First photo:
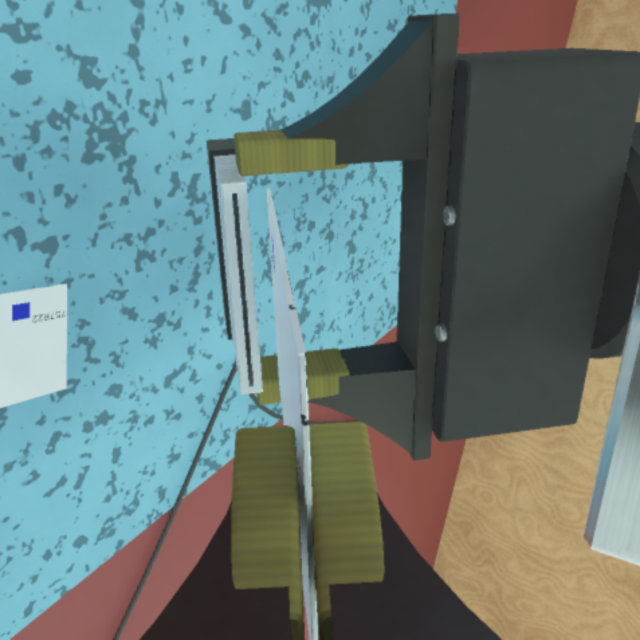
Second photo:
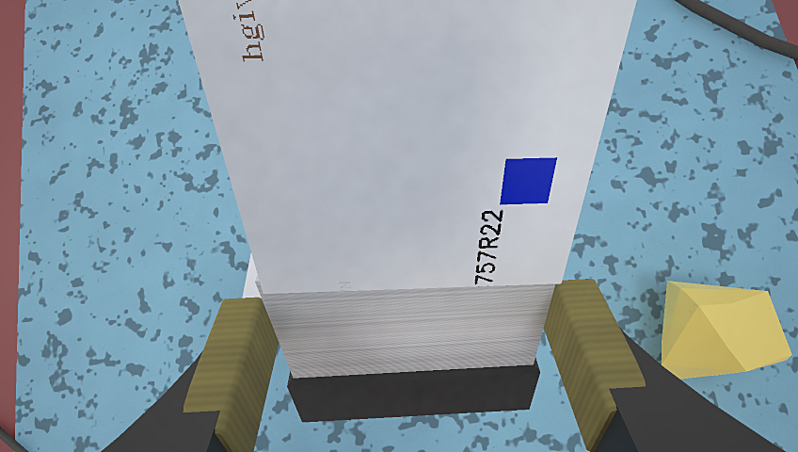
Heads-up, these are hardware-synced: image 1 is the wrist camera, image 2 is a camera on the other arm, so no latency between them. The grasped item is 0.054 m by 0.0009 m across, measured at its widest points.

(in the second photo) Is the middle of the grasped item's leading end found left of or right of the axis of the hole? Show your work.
Tip at (413, 287), hole at (407, 260)
Gap along the axis ≈ 0.9 mm
Pushed straight in, it lands at (413, 291)
Its miss has a component of 4.5 px right
Scale that way ≈ 5.24 px/mm
Offset = 4.5 / 5.24 = 0.9 mm
Answer: right

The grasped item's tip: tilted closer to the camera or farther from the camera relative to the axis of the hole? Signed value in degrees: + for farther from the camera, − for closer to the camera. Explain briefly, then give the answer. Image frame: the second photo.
If it were straight, the grasped item would be seen about 42° from end-on
It's seen about 46° from end-on
Its rear end leans 46 - 42 = 4° farther from the camera, so its tip points closer to the camera
Answer: -4

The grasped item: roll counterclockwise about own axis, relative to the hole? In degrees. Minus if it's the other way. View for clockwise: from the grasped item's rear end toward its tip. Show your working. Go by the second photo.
Across its tip, its midline runs from (271, 292) to (552, 282)
Matched to the hole, that would run from (271, 292) to (552, 282)
So it's rolled about 0°
Answer: 0

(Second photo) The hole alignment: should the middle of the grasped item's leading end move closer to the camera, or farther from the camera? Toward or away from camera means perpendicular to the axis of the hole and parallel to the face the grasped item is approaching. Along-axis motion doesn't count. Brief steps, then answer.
The second photo: tip at (413, 287), hole at (407, 260)
The first photo: tip at (274, 292), hole at (243, 297)
Let g be the gap along the axis, d the offset away from the second photo's camera, and s the offset to the right in the second photo
s ≈ 0.9 mm
In the second photo it looks -5.1 mm out along the axis: 0.71 g + 0.7 d - 0.01 s = -5.1
In the first photo it looks 8.1 mm across the axis (right is positive): -0.99 d + 0.13 s = 8.1
Solving: g = 0.8 mm, d = -8.1 mm
Answer: farther

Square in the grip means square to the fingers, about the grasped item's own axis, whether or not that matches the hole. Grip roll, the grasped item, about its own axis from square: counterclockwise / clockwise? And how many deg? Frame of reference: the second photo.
0 degrees
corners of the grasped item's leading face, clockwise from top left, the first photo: (266, 194), (270, 194), (282, 378), (278, 378)
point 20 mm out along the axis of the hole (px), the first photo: (251, 331)
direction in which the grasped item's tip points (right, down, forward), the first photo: [-0.09, -0.40, 0.91]
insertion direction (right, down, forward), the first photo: [-0.17, -0.42, 0.89]
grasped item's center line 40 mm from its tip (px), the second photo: (411, 59)
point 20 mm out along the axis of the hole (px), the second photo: (402, 175)
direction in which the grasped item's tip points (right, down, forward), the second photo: [0.01, 0.82, 0.58]
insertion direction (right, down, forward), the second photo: [0.04, 0.77, 0.64]
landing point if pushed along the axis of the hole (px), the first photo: (274, 291)

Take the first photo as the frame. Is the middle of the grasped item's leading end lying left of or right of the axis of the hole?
right

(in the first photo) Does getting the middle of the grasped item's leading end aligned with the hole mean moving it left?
yes
